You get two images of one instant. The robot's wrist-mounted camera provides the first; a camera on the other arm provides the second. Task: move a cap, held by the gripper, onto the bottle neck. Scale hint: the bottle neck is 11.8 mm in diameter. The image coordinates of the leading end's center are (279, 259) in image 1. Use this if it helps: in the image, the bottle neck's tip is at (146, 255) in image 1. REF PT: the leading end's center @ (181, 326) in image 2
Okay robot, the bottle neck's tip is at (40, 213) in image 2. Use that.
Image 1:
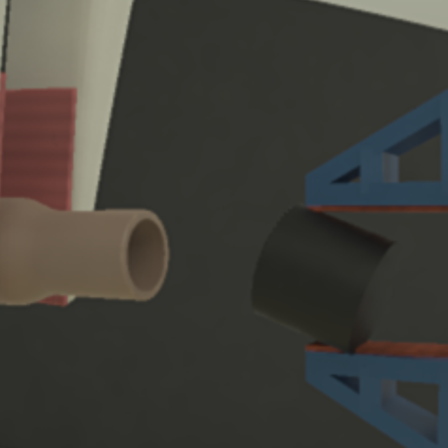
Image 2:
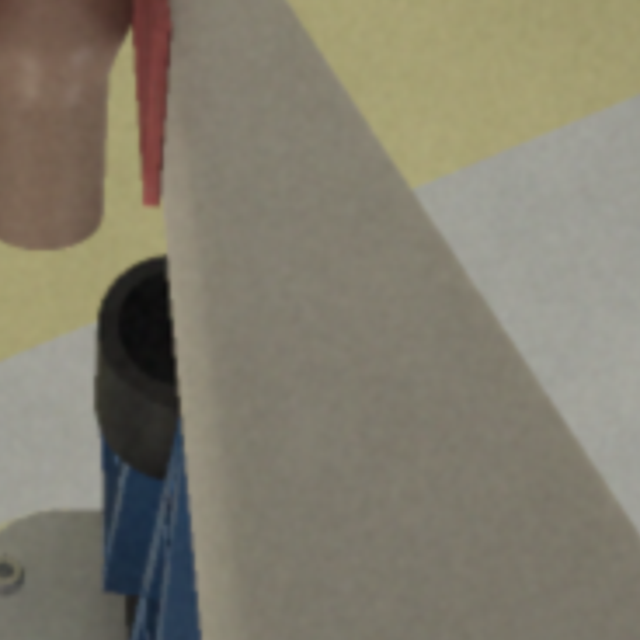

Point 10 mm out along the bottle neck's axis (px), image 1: (214, 257)
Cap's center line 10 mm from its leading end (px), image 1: (343, 285)
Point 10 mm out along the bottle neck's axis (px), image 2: (38, 302)
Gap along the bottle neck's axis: 12.9 mm
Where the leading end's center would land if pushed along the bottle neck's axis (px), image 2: (189, 213)
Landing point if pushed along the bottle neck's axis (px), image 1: (196, 257)

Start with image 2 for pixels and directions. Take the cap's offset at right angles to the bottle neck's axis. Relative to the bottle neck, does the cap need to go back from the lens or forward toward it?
Forward toward the lens, 1.6 mm.

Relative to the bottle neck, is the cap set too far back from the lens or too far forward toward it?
Too far back from the lens, 1.6 mm.

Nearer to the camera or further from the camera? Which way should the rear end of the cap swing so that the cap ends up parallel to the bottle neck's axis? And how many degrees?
20° nearer

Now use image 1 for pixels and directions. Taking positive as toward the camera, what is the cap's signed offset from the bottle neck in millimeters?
-14.0 mm

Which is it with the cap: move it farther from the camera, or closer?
Move it closer to the camera, 14.0 mm.

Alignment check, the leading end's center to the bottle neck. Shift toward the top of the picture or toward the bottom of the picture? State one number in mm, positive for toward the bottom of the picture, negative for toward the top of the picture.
0.0
